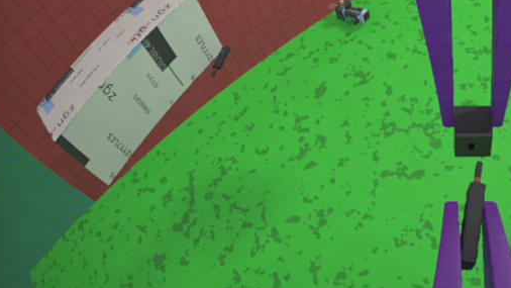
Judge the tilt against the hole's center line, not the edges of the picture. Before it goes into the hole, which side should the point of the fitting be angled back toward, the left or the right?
It should be angled back toward the left.

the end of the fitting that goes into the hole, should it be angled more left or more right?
left

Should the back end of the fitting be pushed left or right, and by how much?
Right, 7°

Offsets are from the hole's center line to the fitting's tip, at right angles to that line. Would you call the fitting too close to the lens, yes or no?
Yes

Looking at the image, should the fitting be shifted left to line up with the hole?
Yes

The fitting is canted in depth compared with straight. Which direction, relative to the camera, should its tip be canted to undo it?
Away from the camera

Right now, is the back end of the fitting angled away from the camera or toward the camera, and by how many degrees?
Away from the camera, 3 degrees

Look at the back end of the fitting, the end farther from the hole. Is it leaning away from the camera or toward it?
Away
